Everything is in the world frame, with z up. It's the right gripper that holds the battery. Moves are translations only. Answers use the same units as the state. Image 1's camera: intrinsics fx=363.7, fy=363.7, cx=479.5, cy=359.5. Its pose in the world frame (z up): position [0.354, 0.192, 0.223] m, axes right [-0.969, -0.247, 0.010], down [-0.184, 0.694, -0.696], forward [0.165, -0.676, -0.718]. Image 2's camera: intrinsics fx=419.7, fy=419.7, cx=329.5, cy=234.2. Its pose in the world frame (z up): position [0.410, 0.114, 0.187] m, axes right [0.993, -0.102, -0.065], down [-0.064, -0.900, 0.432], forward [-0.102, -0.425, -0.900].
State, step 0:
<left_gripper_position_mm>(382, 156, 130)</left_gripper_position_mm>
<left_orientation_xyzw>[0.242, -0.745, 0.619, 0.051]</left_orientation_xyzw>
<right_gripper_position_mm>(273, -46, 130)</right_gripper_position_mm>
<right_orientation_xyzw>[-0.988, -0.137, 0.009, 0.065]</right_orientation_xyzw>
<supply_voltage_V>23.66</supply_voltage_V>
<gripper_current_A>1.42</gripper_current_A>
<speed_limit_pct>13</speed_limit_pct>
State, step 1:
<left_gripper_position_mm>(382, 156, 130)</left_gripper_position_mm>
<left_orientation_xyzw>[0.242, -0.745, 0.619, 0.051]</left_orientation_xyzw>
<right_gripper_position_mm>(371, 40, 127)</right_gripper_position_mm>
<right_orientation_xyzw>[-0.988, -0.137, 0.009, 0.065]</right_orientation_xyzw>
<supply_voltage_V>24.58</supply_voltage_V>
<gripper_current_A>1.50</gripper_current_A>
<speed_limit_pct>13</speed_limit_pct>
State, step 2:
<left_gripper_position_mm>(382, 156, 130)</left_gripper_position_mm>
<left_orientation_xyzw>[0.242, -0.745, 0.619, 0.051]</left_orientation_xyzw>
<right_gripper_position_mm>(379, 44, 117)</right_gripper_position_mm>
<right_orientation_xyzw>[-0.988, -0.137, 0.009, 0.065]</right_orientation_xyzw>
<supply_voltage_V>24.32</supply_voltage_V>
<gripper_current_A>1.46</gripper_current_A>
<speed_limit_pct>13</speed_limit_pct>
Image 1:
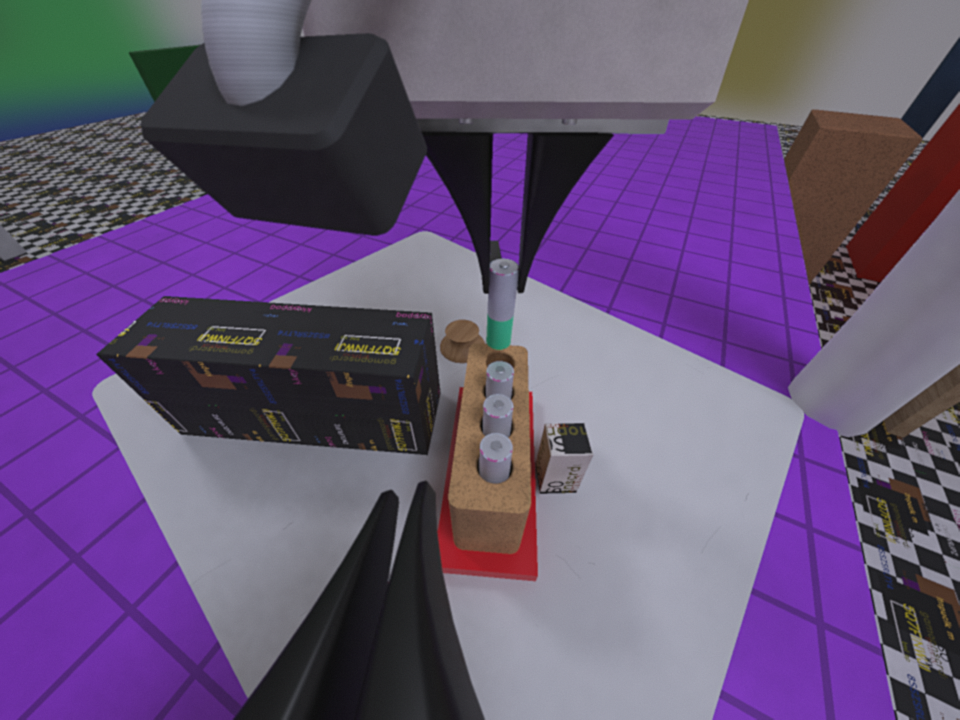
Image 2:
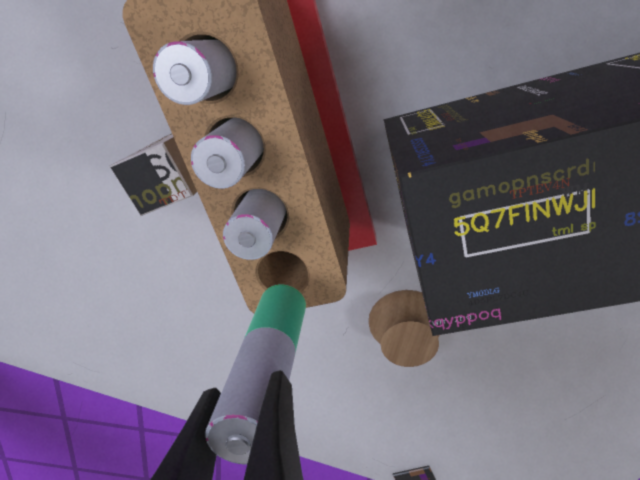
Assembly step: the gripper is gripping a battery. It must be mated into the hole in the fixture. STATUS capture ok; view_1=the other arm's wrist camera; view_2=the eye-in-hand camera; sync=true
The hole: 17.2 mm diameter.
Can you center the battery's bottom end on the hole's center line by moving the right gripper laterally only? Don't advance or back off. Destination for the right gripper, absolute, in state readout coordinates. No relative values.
(377, 46, 117)
